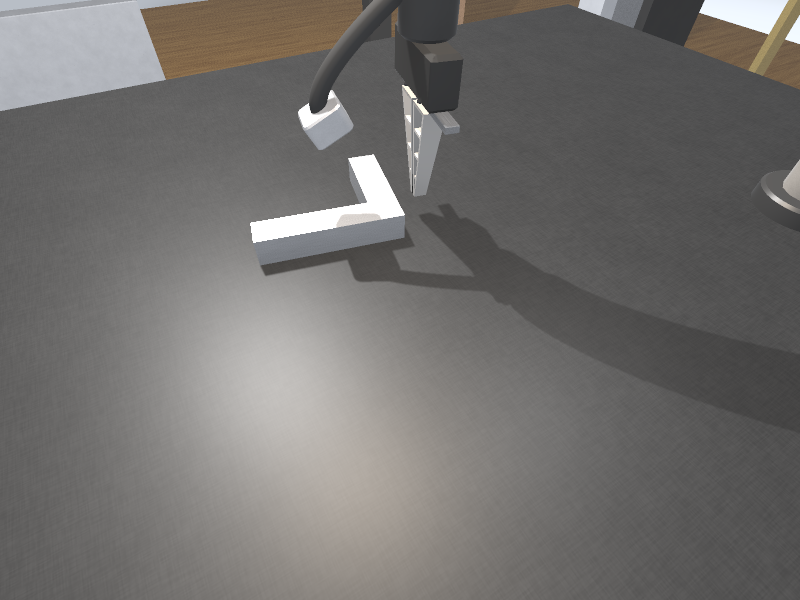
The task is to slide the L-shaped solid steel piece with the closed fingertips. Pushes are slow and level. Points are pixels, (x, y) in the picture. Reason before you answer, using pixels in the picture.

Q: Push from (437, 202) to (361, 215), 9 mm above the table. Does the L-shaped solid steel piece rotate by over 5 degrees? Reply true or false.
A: Center of mass: (346, 213)
Looking along the push, its line passes 1 mm left of the center of mass.
That leaves almost no lever to turn it.
Answer: false
